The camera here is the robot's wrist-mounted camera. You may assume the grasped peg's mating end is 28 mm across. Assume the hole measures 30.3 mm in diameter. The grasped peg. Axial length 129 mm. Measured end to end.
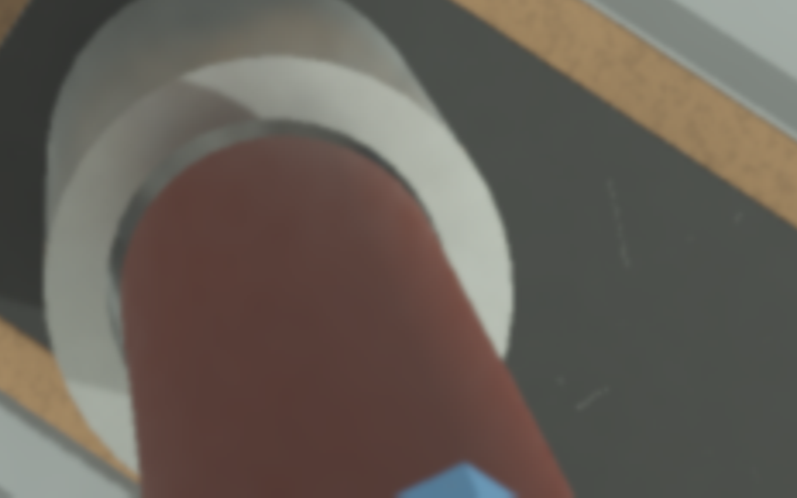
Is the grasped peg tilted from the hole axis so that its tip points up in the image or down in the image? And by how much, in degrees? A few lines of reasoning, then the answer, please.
Tip at (282, 293)
30 mm back along its center line: (315, 401)
If it were straight, that would be at (310, 386)
The difference has a component of 14.7 px down in the image
At about 13.24 px/mm, that's 14.7 / 13.24 = 1.1 mm
Its back end leans asin(1.1 / 30) = 2° that way, so its tip points up in the image
Final answer: Up, 2 degrees
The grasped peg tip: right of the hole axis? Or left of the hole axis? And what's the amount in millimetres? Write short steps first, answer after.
Tip at (282, 293), hole at (277, 290)
Gap along the axis ≈ 8.3 mm
Pushed straight in, it lands at (276, 271)
Its miss has a component of 1.1 px left
Scale that way ≈ 11.38 px/mm
Offset = 1.1 / 11.38 = 0.1 mm
Final answer: Left, 0.1 mm
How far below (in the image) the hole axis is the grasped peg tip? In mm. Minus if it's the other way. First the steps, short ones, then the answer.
Tip at (282, 293), hole at (277, 290)
Gap along the axis ≈ 8.3 mm
Pushed straight in, it lands at (276, 271)
Its miss has a component of 18.7 px up in the image
Scale that way ≈ 11.39 px/mm
Offset = 18.7 / 11.39 = 1.6 mm
Final answer: -1.6
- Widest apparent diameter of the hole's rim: 346 px
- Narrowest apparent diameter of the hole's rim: 338 px
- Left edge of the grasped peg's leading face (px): (142, 292)
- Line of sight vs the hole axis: 14 degrees
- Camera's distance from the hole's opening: 28.7 cm
